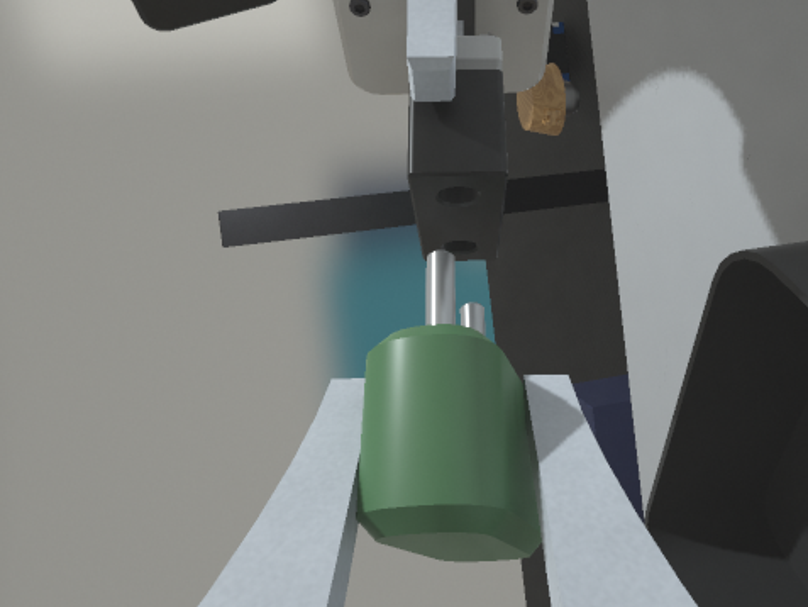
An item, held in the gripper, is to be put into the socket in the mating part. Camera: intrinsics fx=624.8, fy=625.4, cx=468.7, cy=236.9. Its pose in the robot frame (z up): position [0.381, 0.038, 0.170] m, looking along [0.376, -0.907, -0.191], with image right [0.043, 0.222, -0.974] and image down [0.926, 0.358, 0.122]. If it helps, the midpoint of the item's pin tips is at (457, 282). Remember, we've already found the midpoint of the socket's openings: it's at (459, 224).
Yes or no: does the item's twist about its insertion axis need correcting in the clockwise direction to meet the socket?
Yes
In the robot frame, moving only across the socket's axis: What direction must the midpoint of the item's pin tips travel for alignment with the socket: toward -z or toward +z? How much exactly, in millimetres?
+z, 1 mm
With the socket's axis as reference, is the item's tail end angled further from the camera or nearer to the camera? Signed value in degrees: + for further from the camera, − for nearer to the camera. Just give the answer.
-10
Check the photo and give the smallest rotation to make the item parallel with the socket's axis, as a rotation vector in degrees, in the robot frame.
[0, 2, -9]
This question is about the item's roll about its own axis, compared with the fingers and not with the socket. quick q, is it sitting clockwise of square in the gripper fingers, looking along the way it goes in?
no
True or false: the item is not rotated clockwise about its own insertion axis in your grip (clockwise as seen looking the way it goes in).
True
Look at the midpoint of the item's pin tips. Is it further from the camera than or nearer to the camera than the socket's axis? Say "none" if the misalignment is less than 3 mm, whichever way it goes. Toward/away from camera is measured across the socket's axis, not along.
Further
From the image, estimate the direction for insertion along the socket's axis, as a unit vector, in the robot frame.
[-0.71, -0.68, -0.17]
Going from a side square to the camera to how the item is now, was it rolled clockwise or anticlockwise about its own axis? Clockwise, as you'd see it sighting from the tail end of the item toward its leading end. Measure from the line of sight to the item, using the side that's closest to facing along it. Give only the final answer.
Anticlockwise
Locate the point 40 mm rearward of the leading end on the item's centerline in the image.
(461, 547)
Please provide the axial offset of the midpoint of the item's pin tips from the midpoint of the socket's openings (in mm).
5 mm
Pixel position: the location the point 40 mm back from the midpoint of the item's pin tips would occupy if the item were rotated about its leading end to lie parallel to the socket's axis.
(461, 548)
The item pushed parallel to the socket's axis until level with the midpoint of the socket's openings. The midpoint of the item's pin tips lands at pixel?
(457, 254)
